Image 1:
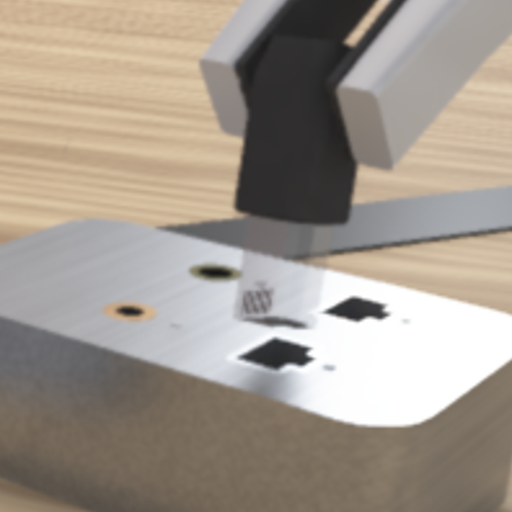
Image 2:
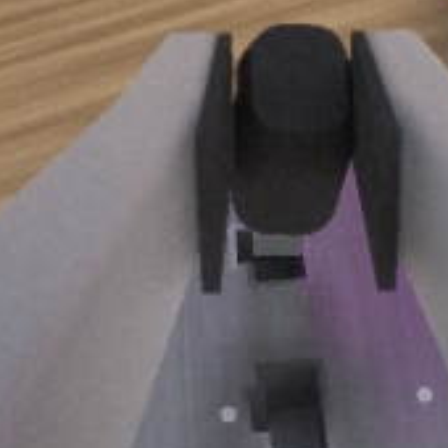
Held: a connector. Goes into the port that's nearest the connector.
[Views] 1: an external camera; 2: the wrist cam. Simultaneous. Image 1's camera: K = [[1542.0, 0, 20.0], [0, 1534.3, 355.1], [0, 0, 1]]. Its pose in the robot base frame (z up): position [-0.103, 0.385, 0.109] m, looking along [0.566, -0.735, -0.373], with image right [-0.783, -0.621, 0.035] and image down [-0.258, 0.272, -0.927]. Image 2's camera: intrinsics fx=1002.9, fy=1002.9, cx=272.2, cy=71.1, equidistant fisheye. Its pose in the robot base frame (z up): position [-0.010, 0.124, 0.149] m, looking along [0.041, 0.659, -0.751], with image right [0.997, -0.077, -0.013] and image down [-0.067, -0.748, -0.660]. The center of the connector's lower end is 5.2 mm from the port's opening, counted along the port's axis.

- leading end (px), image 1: [274, 321]
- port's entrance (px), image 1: [276, 353]
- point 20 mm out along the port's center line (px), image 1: [289, 221]
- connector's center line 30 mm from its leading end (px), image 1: [307, 111]
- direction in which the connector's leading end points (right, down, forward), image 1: [-0.13, 0.98, 0.18]
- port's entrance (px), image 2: [276, 243]
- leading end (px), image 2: [277, 216]
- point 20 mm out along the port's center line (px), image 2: [275, 160]
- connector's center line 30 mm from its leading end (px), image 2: [292, 119]
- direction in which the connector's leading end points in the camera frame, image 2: [-0.05, 0.49, 0.87]
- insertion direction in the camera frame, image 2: [0.01, 0.66, 0.75]
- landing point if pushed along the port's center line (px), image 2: [277, 236]
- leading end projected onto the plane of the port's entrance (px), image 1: [270, 355]

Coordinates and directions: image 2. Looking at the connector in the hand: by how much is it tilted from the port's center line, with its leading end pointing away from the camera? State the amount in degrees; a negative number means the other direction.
12

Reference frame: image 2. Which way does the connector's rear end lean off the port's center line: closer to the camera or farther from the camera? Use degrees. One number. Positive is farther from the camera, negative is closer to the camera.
-12

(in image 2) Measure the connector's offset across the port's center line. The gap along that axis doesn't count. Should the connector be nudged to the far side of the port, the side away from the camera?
No

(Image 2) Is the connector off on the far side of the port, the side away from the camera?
Yes

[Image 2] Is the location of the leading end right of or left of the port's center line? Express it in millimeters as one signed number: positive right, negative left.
0.1
